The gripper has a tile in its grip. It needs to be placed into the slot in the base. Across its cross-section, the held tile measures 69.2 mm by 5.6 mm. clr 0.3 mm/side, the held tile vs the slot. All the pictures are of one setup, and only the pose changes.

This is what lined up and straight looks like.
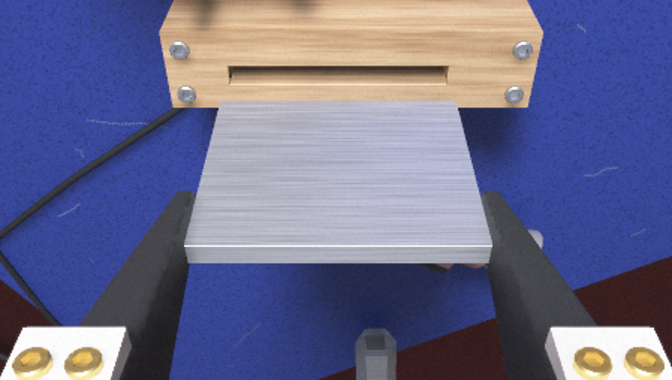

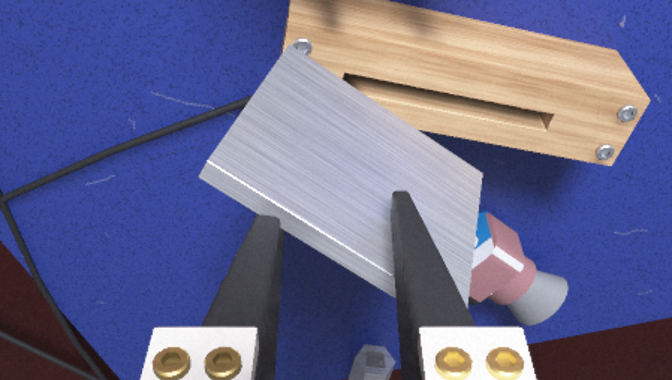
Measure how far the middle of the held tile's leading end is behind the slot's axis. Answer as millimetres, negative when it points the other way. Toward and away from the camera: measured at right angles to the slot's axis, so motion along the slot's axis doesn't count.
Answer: -9.3
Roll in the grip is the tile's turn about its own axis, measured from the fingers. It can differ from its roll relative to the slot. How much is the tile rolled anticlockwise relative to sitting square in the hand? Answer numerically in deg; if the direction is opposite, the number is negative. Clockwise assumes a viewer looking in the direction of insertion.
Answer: -31
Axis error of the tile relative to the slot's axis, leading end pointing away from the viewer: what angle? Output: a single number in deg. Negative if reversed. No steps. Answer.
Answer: 5
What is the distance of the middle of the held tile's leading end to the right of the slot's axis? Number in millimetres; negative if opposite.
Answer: -20.2
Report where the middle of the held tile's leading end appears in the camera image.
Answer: (383, 116)
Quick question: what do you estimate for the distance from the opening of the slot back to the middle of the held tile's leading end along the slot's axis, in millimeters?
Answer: 16.0 mm

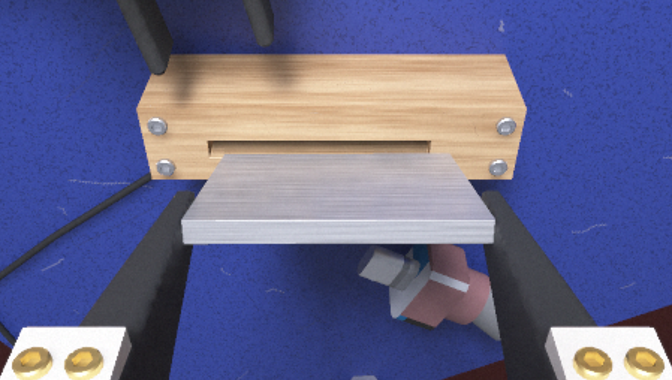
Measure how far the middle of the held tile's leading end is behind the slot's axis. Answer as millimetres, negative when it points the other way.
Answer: 0.7
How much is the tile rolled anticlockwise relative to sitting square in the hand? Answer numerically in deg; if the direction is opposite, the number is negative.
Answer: 0
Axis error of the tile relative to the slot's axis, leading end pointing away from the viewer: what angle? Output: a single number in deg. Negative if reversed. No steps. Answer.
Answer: 21
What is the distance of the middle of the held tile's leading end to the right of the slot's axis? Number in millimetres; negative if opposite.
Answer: 5.7
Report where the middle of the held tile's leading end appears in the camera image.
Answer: (337, 162)
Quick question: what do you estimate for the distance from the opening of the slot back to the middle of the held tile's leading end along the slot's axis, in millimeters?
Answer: 5.8 mm

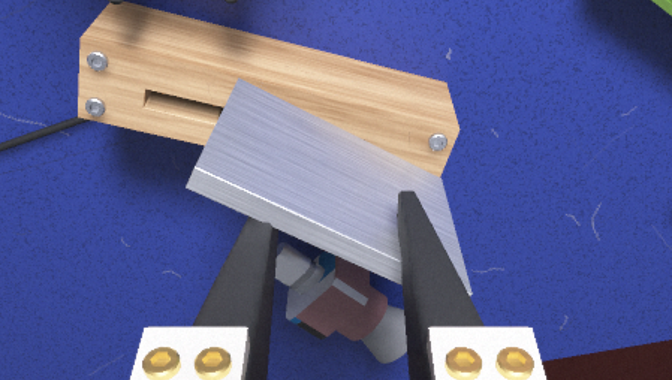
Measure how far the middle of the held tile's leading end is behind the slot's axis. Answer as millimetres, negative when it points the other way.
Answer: -3.8
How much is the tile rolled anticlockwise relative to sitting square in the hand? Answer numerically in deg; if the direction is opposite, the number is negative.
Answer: -27
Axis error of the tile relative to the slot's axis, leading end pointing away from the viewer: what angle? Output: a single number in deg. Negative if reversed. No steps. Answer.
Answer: 7
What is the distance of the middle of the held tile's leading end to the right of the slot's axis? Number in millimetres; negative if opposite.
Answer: 26.0
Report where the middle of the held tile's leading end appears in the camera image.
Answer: (339, 137)
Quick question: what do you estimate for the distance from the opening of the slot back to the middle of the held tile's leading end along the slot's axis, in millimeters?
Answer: 8.5 mm

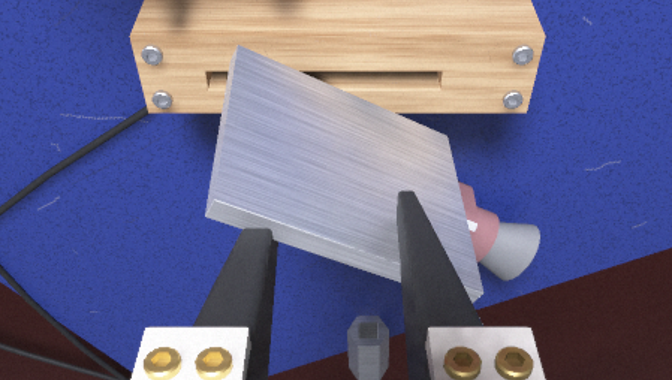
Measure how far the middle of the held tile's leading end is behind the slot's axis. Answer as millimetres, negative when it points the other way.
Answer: 2.4
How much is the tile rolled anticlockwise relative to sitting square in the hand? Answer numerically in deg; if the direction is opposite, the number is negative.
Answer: -28
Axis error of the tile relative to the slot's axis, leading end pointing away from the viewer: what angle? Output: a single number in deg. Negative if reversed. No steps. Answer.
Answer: 1
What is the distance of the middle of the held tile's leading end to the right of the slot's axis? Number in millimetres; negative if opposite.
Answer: 6.1
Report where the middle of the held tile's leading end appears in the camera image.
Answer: (344, 99)
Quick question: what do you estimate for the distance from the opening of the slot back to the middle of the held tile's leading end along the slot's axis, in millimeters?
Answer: 6.2 mm

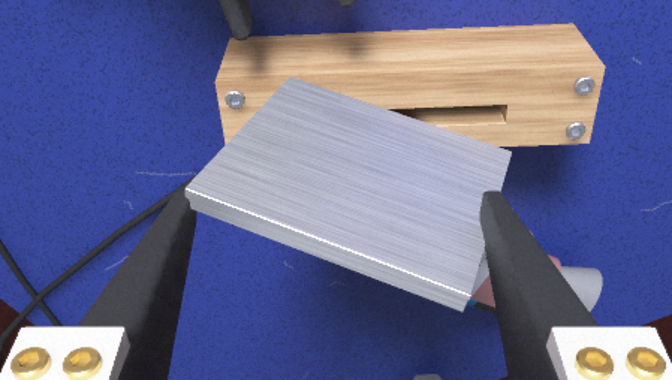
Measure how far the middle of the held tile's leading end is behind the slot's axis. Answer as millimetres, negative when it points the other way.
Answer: -5.4
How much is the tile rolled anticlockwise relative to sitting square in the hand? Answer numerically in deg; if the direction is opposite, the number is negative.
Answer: -10
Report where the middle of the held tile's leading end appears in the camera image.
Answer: (396, 121)
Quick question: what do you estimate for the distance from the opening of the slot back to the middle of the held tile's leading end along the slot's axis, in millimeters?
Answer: 11.5 mm

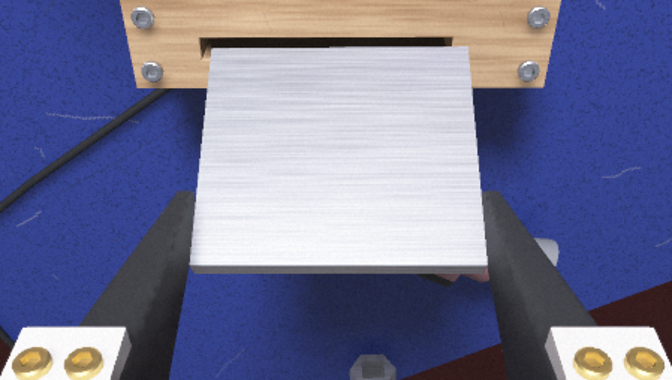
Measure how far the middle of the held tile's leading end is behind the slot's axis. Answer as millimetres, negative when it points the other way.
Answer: -0.2
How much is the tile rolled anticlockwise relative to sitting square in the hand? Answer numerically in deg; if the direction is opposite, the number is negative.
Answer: 1
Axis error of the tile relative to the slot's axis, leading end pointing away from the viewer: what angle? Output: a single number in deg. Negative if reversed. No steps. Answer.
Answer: -28
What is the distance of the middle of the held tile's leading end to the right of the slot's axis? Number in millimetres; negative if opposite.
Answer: 3.7
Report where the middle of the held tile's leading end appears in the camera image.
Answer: (339, 53)
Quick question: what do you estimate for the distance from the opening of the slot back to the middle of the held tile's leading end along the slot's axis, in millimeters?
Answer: 3.6 mm

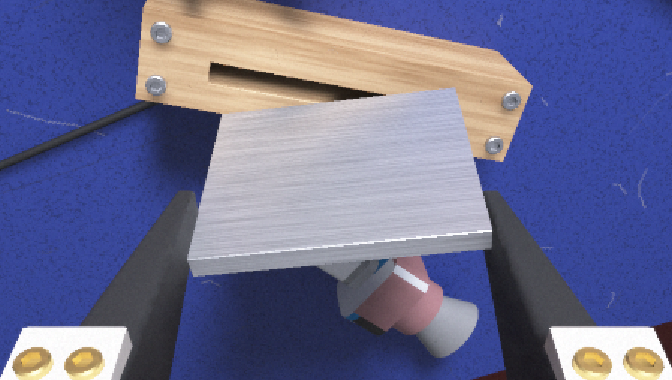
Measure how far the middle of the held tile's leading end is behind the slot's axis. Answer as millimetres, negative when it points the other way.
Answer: 3.4
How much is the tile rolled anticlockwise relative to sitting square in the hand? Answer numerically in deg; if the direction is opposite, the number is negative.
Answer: 7
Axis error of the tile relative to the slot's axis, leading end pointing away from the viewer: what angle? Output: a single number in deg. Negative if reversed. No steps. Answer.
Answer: -7
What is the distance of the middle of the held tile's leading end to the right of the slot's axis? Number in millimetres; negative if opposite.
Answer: 2.3
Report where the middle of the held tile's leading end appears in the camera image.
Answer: (338, 108)
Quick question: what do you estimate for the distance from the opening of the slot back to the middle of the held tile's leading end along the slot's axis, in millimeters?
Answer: 5.0 mm
